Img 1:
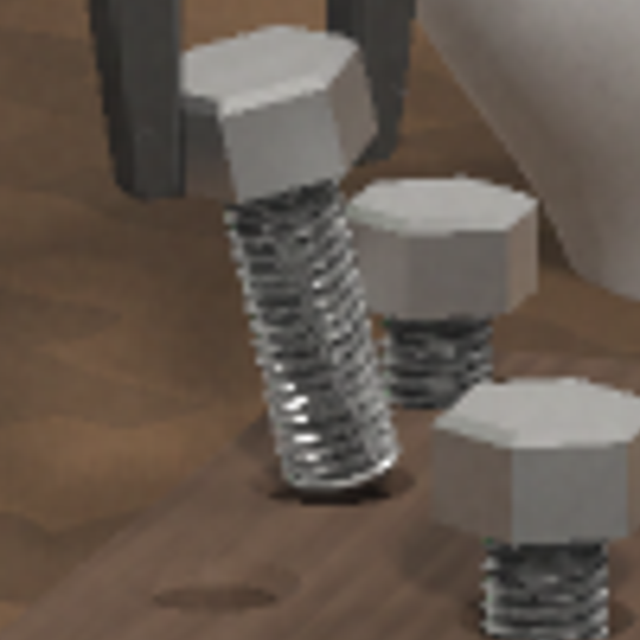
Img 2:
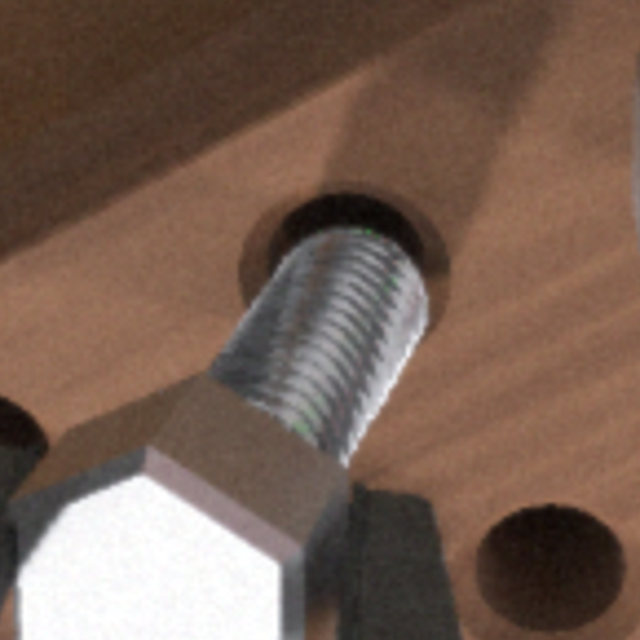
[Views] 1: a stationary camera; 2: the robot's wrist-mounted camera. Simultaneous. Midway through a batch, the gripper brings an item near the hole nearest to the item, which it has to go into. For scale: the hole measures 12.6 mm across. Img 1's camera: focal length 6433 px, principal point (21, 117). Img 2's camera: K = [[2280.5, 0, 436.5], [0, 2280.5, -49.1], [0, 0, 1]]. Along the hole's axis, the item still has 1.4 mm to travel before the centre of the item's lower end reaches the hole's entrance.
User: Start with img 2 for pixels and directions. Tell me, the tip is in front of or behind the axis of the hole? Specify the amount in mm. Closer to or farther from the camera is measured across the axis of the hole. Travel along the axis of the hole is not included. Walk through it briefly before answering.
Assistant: Img 2: tip at (355, 293), hole at (345, 277)
Img 1: tip at (342, 467), hole at (331, 481)
Let g be the gap along the axis, d the offset away from img 2's camera, and s the offset to the right in img 2
s ≈ 1.0 mm
In img 2 it looks 1.1 mm out along the axis: 0.48 g + 0.88 d = 1.1
In img 1 it looks 1.4 mm out along the axis: 0.96 g - 0.24 d + 0.16 s = 1.4
Solving: g = 1.4 mm, d = 0.5 mm
=> 0.5 mm behind
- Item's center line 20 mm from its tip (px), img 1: (300, 285)
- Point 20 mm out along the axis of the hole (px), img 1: (330, 287)
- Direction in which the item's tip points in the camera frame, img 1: [0.22, 0.92, 0.34]
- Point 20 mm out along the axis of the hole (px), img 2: (328, 415)
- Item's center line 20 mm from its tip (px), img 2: (274, 419)
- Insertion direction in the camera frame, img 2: [0.02, -0.35, 0.94]
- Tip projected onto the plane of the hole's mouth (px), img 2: (356, 284)
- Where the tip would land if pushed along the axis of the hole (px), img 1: (342, 481)
